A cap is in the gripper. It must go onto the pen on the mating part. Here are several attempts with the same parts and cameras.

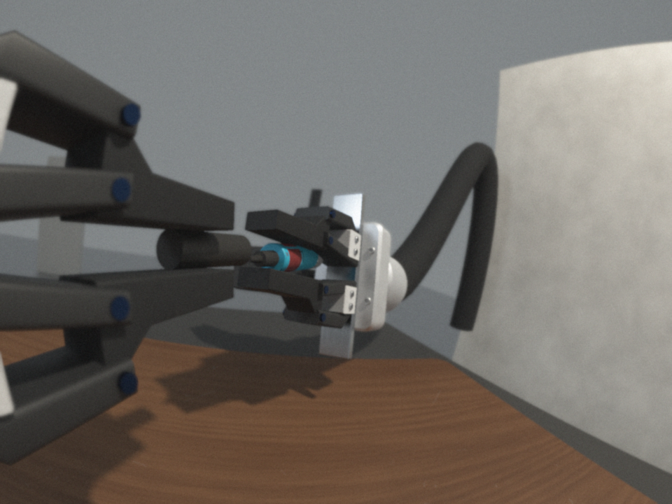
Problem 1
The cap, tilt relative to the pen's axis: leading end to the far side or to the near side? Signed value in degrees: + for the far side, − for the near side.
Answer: -2.2
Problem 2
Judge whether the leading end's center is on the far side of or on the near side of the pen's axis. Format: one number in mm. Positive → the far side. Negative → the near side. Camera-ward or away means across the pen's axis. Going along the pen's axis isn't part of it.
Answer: -2.8
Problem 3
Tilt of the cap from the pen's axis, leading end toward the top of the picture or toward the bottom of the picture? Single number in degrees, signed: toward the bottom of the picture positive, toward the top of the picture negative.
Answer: 0.4
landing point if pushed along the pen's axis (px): [254, 250]
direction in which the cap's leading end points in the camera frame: [0.30, 0.01, 0.96]

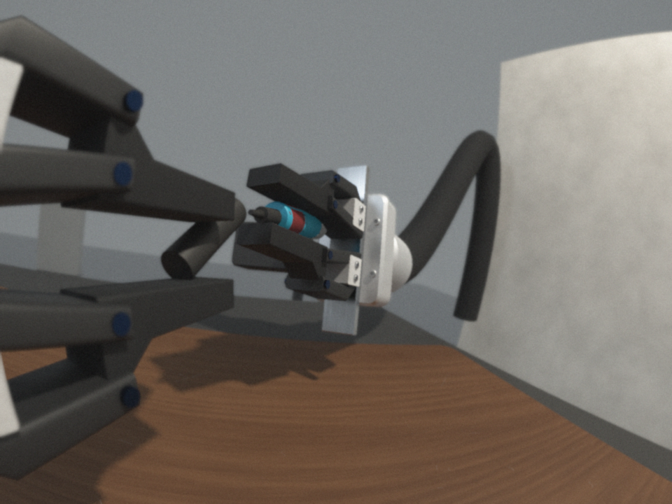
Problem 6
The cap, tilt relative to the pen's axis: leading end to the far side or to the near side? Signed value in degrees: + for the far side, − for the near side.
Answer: 8.8
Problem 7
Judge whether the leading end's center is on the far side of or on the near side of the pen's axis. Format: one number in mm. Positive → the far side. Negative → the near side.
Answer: 2.4
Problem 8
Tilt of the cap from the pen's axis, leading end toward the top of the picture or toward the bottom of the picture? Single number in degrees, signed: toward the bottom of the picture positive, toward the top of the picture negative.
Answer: -32.2
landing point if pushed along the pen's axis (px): [245, 212]
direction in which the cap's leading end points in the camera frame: [0.21, -0.55, 0.81]

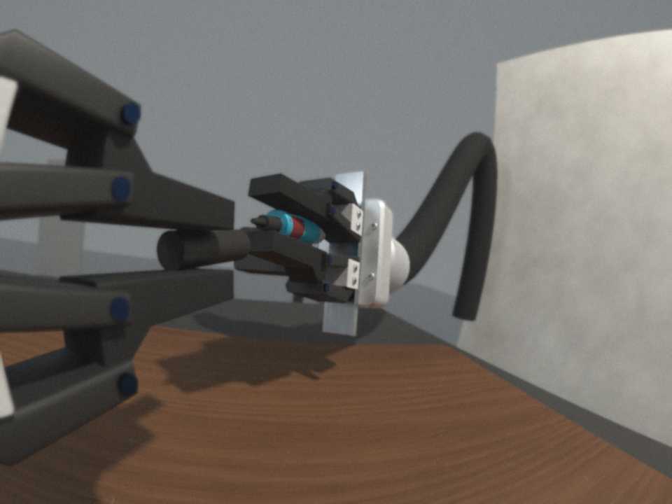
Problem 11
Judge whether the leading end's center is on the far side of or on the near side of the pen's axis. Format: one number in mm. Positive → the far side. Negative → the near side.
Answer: -1.4
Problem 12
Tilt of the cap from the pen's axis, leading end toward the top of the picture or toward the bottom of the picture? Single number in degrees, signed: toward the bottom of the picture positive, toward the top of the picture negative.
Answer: -3.9
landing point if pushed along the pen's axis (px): [252, 245]
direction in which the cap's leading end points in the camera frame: [0.26, -0.07, 0.96]

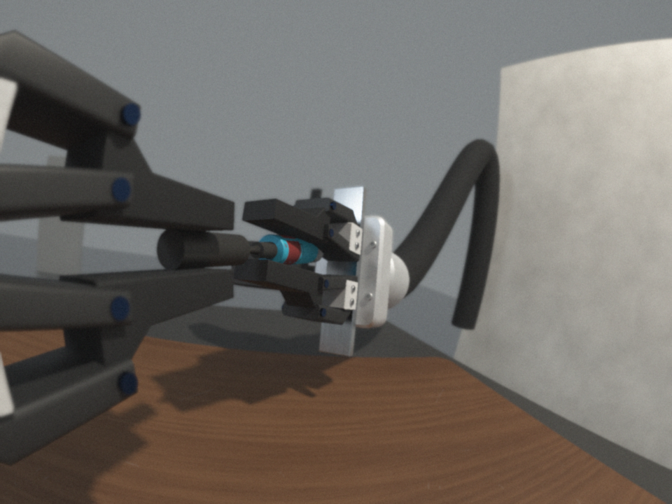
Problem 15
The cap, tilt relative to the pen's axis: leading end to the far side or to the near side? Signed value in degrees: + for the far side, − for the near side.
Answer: 0.0
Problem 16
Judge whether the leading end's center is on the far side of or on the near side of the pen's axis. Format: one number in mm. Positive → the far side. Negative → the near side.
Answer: 0.0
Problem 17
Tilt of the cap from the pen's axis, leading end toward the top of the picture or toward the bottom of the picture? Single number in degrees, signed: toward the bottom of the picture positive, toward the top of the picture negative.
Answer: 0.0
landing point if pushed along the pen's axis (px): [246, 250]
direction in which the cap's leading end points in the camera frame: [0.26, 0.00, 0.97]

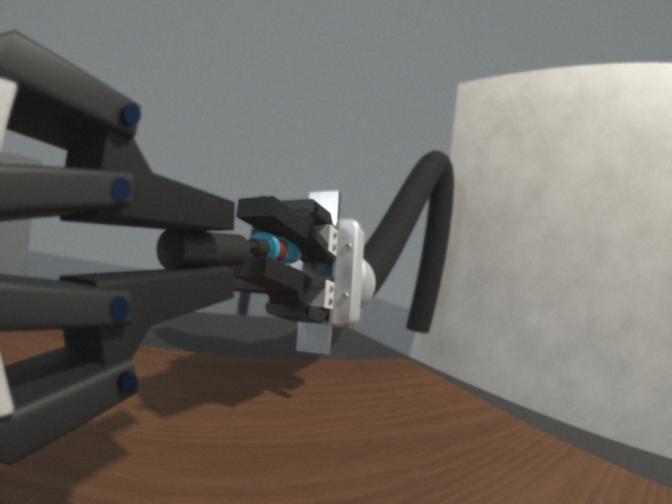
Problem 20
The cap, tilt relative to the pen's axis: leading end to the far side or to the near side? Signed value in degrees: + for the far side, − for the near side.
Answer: -10.0
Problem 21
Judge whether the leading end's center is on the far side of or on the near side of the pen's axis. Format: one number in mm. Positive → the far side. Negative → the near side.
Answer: 0.6
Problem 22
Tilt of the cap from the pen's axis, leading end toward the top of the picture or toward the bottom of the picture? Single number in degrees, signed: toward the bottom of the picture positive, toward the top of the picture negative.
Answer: -2.8
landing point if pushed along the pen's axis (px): [243, 250]
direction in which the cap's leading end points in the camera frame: [0.26, 0.00, 0.97]

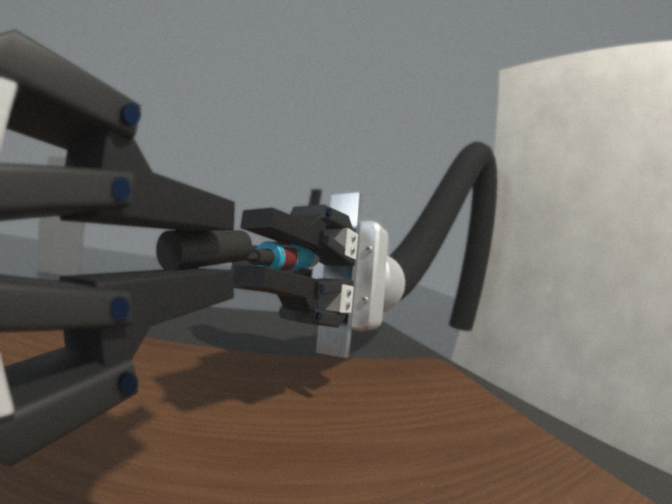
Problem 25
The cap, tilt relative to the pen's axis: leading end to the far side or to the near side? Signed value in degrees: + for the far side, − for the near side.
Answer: -2.7
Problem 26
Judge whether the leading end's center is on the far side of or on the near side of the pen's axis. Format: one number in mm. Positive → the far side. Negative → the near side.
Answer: -4.7
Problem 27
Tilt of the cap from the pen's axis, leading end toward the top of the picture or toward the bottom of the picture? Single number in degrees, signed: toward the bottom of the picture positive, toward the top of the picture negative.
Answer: -3.4
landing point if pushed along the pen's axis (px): [254, 246]
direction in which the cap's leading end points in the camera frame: [0.30, -0.06, 0.95]

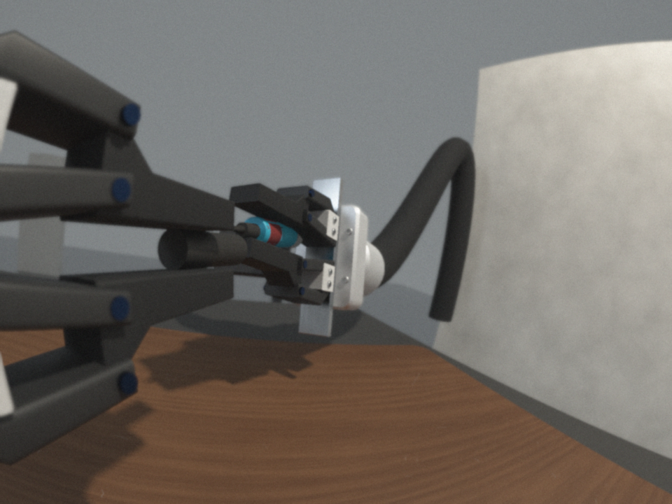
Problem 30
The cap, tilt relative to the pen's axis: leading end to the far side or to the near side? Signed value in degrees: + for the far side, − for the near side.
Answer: 0.0
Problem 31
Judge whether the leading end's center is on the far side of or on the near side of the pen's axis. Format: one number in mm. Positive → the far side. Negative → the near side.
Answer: -10.5
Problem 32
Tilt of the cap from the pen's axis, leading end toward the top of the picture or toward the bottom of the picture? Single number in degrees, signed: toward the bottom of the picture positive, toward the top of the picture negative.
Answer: 0.0
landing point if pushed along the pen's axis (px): [252, 250]
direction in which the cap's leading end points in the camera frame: [0.20, 0.00, 0.98]

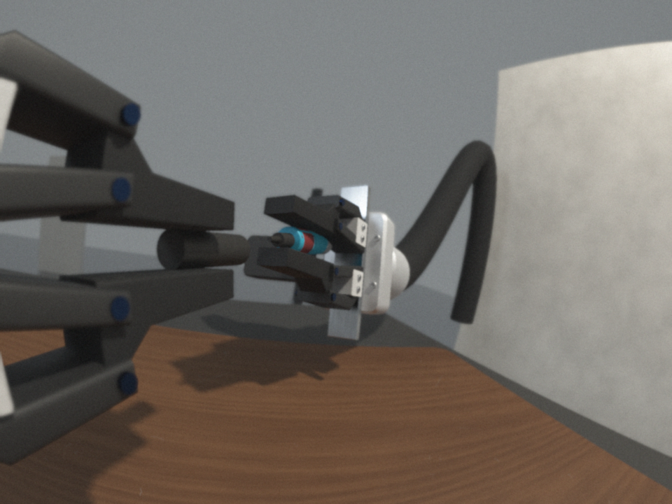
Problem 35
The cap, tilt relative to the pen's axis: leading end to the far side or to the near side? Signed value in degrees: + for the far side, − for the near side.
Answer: 0.0
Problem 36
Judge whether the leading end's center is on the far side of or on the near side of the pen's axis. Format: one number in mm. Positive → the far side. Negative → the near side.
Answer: -0.5
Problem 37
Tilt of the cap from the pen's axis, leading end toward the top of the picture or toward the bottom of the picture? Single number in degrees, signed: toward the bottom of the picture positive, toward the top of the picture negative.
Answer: 0.0
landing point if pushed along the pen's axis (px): [269, 250]
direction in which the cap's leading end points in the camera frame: [0.26, 0.00, 0.97]
